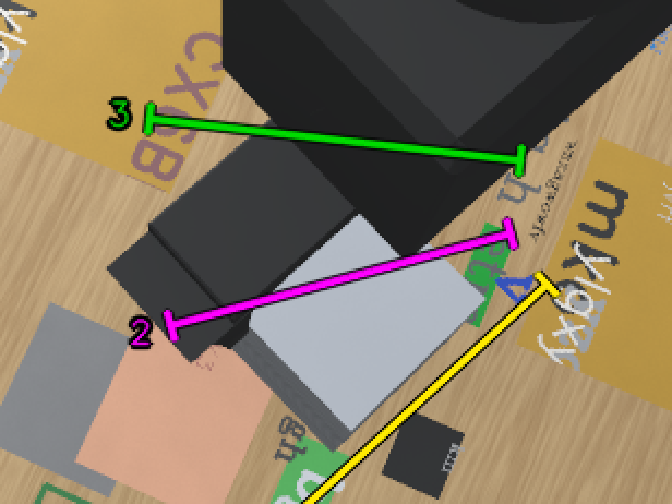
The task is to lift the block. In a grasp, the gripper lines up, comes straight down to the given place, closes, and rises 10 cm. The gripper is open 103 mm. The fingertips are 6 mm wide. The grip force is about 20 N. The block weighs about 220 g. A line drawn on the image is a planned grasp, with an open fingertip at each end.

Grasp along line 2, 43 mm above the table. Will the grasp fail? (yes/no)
no
